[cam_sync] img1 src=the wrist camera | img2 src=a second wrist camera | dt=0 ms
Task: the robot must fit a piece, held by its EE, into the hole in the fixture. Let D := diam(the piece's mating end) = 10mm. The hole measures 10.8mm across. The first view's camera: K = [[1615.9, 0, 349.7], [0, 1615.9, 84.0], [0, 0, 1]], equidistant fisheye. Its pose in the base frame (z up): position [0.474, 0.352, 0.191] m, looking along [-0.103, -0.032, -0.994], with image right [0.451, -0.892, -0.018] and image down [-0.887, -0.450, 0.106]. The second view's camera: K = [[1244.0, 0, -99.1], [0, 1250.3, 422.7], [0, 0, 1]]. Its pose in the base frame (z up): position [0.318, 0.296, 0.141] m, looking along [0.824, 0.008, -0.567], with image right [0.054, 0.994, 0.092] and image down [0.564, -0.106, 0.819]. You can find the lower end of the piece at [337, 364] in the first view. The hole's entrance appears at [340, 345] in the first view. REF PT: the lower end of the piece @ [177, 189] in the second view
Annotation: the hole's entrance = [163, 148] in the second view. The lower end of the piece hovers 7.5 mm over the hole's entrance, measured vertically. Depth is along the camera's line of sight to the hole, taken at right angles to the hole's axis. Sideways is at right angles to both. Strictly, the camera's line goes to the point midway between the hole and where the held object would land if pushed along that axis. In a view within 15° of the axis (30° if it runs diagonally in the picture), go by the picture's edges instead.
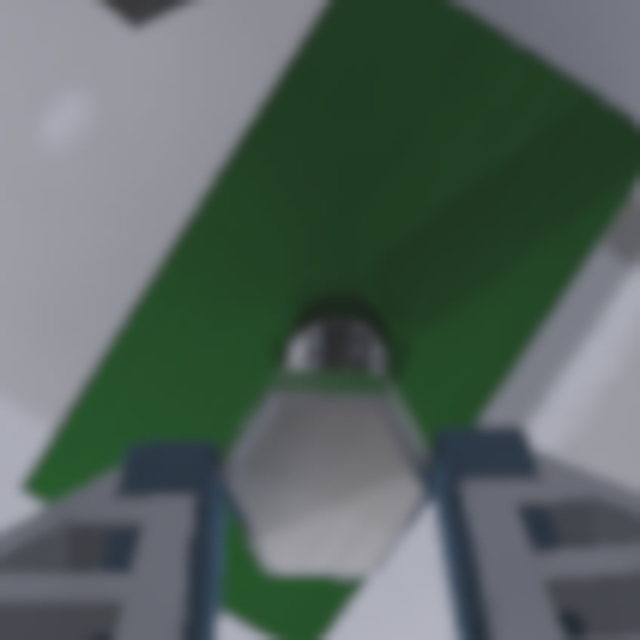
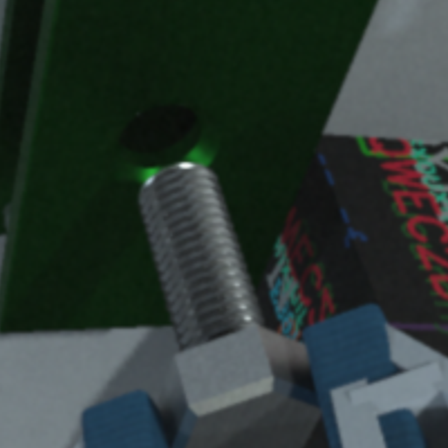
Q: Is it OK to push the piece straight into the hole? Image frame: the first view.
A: Yes. It's lined up and straight, so guide it straight in.
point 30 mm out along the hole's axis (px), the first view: [332, 434]
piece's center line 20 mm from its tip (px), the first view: [331, 425]
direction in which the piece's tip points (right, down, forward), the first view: [0.02, -0.11, 0.99]
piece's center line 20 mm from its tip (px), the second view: [214, 314]
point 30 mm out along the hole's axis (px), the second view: [218, 331]
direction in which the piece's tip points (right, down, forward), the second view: [-0.09, -0.82, 0.57]
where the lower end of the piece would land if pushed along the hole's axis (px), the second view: [164, 148]
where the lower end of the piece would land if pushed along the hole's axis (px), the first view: [339, 345]
